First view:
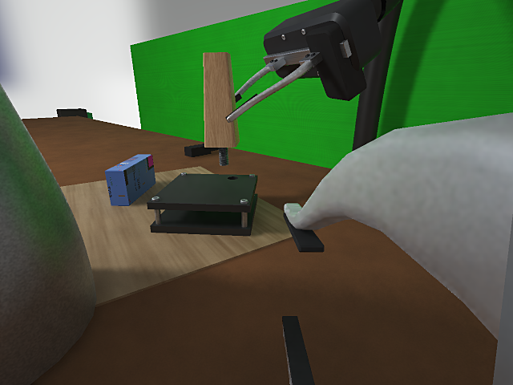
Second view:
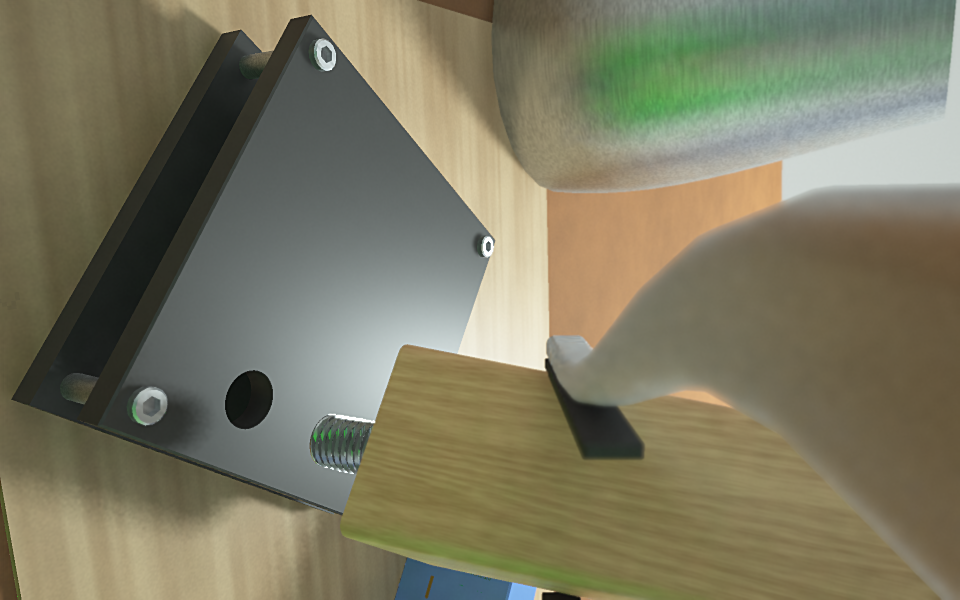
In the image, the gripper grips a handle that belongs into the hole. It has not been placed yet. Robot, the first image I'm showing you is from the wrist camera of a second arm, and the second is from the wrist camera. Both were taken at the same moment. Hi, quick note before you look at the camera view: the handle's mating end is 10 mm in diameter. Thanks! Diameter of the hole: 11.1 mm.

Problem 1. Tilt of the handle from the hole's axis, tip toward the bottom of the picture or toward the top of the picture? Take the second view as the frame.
down
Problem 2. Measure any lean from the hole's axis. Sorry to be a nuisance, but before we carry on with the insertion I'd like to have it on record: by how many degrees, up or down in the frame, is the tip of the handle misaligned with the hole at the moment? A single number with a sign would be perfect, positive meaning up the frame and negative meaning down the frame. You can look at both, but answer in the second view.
-2°
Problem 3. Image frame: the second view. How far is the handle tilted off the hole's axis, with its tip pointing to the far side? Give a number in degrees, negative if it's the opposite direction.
-1
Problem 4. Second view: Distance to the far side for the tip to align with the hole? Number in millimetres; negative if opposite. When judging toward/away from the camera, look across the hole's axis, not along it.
-8.6
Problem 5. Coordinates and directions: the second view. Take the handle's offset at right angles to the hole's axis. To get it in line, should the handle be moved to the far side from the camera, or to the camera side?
To the camera side, 8.6 mm.
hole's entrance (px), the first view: (232, 178)
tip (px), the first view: (224, 164)
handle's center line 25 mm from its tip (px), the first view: (222, 140)
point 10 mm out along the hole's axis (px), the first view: (232, 168)
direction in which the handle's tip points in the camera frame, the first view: [0.02, 0.93, 0.37]
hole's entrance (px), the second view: (249, 399)
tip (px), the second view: (327, 440)
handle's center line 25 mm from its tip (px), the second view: (438, 462)
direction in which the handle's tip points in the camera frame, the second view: [-0.86, -0.05, 0.51]
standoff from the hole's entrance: 13.6 mm
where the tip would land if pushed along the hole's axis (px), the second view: (277, 427)
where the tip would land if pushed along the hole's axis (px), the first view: (224, 177)
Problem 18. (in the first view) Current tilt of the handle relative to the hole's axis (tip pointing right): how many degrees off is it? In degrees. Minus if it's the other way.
+1
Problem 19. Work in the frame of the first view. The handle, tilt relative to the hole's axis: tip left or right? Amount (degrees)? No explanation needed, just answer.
1° right
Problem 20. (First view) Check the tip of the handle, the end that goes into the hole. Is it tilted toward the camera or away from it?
Away from it
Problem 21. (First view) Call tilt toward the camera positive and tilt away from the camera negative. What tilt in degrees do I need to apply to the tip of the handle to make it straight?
+2°
